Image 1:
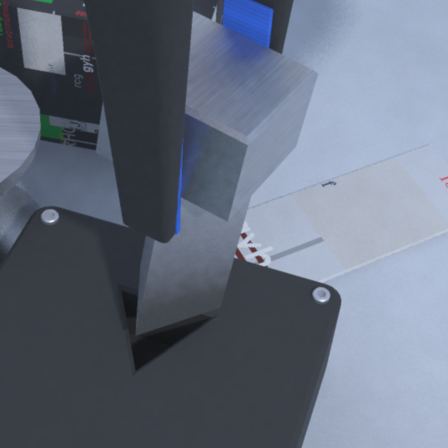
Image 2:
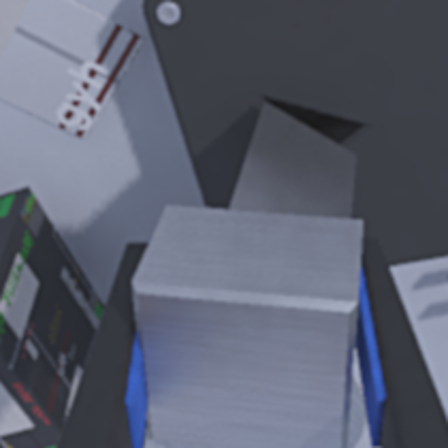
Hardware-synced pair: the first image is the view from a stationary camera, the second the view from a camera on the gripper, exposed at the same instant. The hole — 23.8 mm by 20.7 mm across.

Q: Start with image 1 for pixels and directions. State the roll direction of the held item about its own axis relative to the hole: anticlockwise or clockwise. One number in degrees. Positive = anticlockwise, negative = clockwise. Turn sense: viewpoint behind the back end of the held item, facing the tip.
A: -12
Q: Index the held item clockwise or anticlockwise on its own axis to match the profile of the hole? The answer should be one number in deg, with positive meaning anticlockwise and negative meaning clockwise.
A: 12
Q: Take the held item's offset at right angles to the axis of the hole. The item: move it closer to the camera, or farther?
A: Closer
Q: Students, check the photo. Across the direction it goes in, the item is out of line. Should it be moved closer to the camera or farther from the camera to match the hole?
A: Closer
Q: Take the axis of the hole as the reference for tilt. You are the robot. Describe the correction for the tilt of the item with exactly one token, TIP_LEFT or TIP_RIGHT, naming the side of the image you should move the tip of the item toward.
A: TIP_RIGHT
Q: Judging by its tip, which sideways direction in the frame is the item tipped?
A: Left
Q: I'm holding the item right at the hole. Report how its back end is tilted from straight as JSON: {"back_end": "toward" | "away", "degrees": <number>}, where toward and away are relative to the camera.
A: {"back_end": "away", "degrees": 6}
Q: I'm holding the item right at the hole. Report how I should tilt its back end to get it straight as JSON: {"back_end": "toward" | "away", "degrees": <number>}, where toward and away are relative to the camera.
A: {"back_end": "toward", "degrees": 6}
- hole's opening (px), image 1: [156, 323]
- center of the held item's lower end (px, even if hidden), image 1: [165, 305]
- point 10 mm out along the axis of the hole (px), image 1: [156, 299]
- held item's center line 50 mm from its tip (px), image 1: [200, 147]
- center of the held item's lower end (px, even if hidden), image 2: [295, 148]
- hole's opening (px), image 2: [305, 138]
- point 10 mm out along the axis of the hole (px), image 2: [308, 163]
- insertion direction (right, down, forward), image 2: [-0.01, -0.55, 0.83]
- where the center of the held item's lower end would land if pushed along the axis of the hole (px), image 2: [294, 136]
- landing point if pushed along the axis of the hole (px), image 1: [164, 317]
